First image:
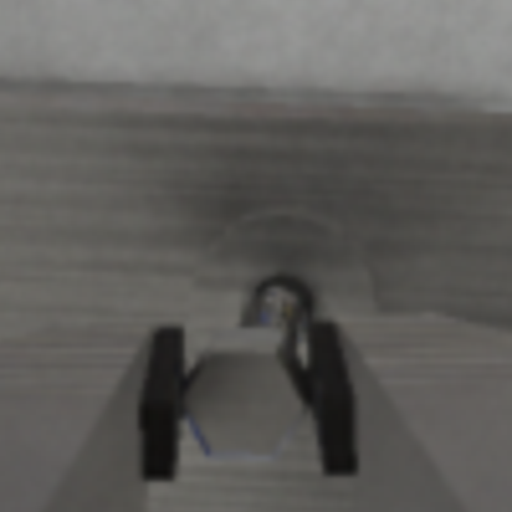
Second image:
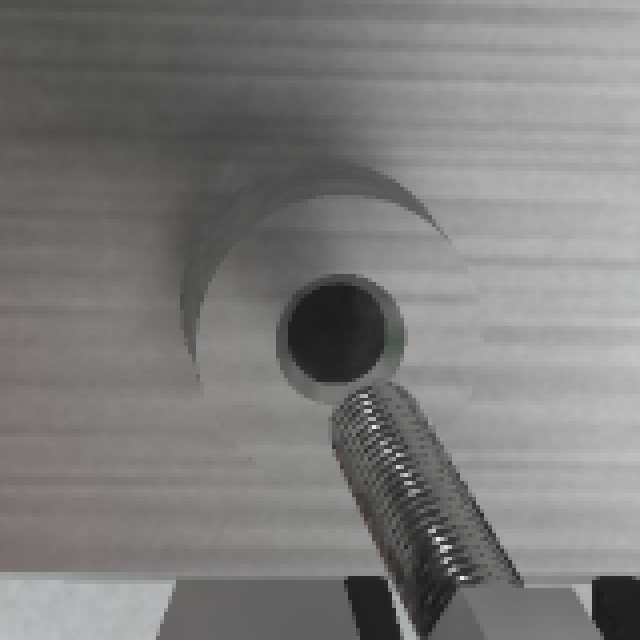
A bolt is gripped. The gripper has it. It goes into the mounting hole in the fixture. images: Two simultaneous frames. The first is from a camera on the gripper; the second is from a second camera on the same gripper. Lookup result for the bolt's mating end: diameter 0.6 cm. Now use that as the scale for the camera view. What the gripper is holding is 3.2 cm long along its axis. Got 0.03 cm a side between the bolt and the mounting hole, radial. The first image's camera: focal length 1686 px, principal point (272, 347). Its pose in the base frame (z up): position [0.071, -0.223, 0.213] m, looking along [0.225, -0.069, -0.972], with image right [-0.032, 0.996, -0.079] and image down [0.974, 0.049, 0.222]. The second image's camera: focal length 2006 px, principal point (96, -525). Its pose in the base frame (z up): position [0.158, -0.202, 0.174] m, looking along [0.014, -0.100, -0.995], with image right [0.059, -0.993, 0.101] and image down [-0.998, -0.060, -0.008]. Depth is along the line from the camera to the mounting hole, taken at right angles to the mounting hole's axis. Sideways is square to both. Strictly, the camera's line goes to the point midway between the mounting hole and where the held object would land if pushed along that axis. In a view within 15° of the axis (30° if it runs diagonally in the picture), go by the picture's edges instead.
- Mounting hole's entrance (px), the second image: (340, 340)
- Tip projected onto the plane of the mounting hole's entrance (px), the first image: (282, 298)
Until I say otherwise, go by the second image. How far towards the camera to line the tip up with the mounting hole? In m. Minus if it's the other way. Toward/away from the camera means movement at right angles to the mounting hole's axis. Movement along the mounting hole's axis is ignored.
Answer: 0.0009
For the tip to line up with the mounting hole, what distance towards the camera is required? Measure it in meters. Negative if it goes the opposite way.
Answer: 0.0009
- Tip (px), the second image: (376, 427)
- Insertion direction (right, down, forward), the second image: [-0.10, 0.01, 0.99]
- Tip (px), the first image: (275, 318)
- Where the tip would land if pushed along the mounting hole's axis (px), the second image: (339, 356)
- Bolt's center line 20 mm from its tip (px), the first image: (256, 367)
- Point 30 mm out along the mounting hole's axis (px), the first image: (255, 379)
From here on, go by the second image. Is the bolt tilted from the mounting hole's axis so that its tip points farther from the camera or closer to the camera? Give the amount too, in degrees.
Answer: 0°
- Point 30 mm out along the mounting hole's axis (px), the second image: (474, 594)
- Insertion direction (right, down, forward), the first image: [0.08, -0.22, 0.97]
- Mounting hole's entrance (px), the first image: (282, 308)
